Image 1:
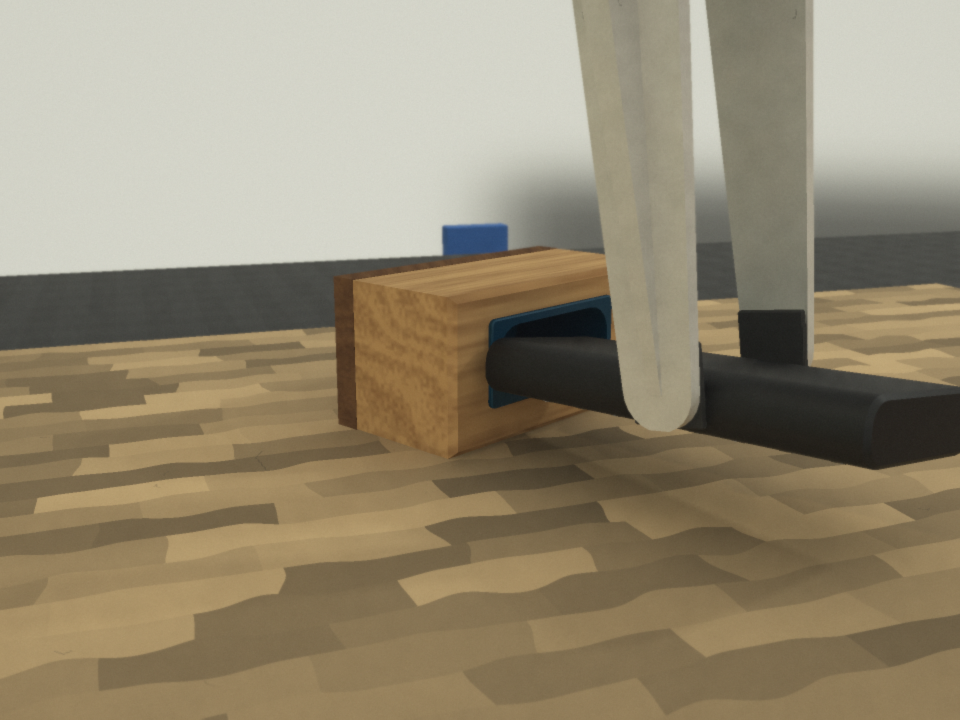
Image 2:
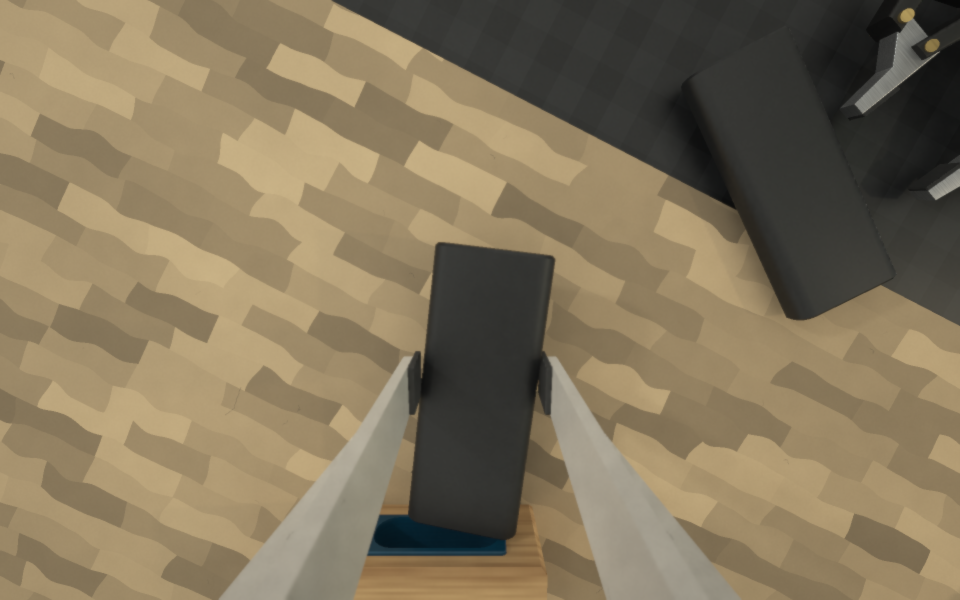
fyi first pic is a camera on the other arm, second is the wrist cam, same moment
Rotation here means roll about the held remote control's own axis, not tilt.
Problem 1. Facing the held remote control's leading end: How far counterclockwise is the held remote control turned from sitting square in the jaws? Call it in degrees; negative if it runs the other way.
8

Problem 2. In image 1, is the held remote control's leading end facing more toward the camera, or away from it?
away

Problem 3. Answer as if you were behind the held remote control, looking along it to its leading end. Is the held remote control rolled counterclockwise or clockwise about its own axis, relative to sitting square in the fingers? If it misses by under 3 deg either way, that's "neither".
clockwise

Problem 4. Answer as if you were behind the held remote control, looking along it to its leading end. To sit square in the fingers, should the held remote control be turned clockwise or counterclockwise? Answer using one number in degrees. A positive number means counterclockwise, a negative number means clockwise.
8
